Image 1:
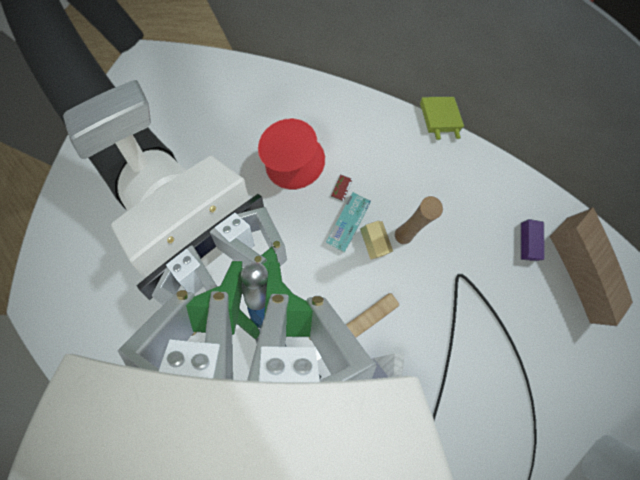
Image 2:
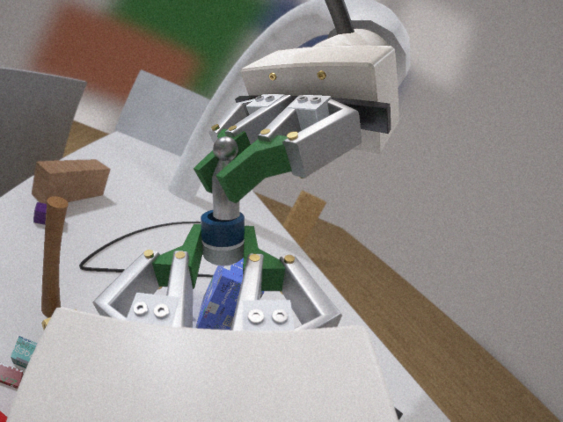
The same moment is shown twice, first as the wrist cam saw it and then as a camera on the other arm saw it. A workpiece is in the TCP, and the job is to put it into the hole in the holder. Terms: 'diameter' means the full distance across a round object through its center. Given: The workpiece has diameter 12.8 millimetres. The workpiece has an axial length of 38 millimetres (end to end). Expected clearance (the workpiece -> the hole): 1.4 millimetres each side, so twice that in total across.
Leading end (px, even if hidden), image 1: [256, 298]
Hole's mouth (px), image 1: [268, 305]
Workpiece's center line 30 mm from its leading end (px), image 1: [254, 277]
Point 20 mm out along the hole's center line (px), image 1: [267, 292]
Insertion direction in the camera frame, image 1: [-0.13, 0.49, 0.86]
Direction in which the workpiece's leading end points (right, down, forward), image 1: [-0.16, 0.49, 0.86]
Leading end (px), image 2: [226, 216]
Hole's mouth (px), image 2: [222, 216]
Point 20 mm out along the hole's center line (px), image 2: [222, 177]
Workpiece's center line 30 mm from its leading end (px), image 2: [225, 153]
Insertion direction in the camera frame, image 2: [-0.06, 0.94, 0.34]
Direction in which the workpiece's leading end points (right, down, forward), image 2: [-0.03, 0.95, 0.32]
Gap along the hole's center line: 2.5 mm
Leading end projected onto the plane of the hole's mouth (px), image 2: [226, 220]
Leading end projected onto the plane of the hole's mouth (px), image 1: [256, 300]
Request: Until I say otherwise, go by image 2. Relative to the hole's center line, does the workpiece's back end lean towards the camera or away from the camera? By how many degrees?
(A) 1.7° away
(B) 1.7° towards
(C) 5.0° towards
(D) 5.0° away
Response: A
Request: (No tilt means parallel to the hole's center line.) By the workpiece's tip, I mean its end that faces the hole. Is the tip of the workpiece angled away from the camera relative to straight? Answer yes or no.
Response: no
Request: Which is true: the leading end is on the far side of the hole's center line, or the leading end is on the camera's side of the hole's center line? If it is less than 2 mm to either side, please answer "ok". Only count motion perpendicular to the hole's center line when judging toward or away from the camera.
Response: Camera's side
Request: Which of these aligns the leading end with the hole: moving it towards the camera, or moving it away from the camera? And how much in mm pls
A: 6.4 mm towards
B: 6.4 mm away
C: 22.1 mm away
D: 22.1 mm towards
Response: B
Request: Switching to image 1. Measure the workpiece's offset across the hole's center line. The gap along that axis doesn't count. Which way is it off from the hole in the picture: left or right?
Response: Left
